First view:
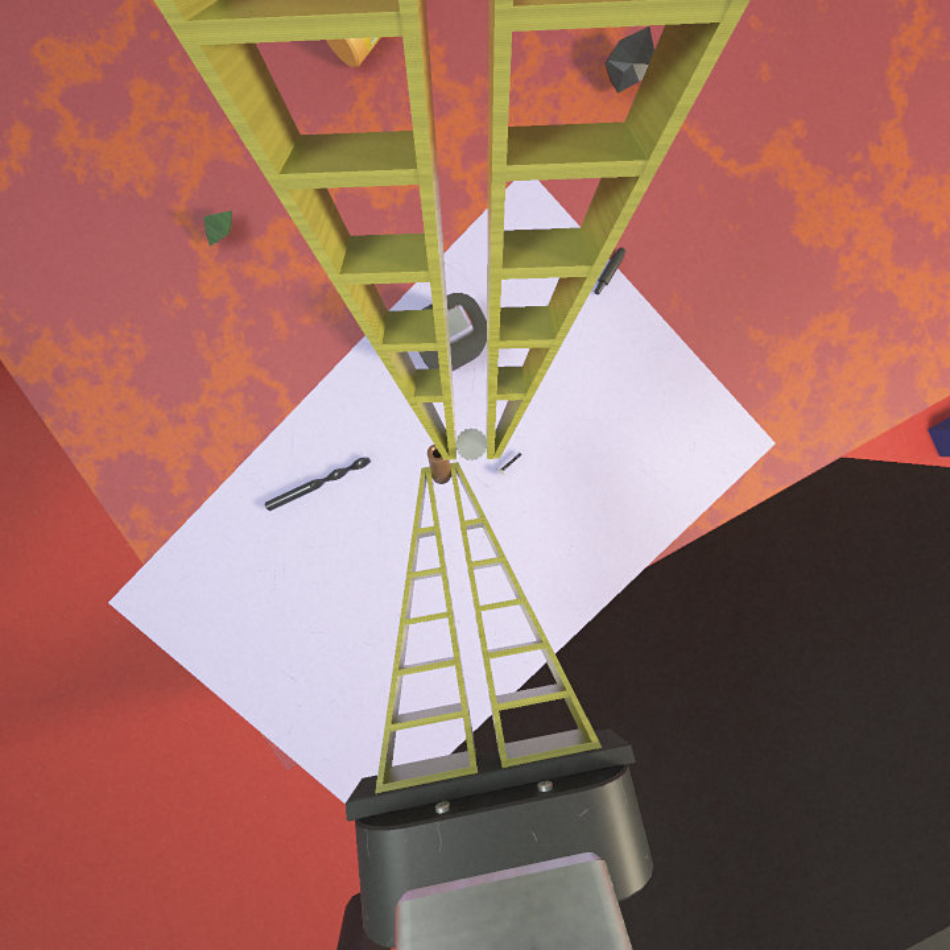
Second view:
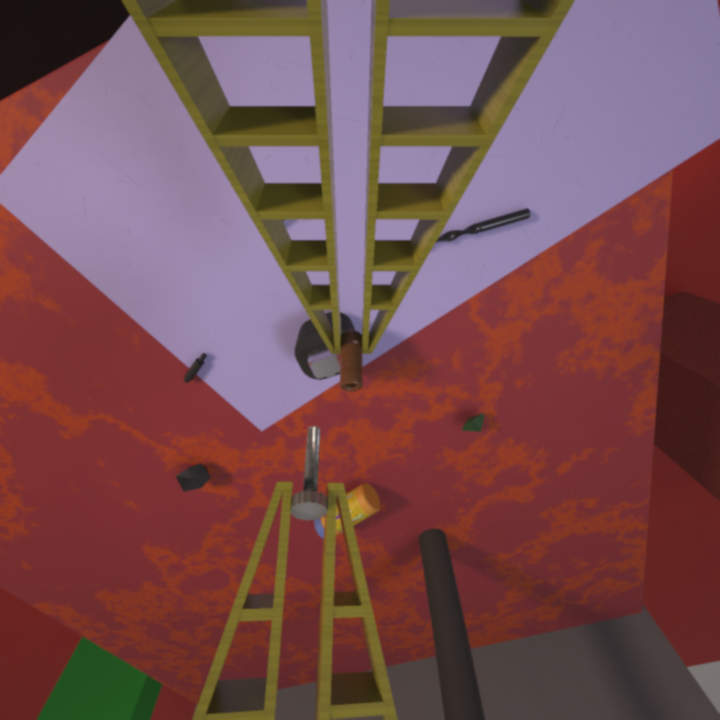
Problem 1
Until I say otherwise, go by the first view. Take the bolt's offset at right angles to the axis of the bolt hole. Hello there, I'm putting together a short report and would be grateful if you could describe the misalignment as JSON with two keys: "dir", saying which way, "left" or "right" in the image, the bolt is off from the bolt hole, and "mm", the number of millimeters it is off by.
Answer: {"dir": "right", "mm": 12}
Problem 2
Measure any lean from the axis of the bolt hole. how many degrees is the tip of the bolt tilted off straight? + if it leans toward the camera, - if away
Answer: -21°
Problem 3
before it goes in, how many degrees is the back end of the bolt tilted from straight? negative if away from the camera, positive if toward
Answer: +21°
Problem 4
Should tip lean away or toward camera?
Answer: toward
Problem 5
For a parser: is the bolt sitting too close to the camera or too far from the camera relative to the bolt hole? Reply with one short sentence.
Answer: It is too close to the camera.
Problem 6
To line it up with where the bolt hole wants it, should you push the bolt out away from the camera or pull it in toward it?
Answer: Push out
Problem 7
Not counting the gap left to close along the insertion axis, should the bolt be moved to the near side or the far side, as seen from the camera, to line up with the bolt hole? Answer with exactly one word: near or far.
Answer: far
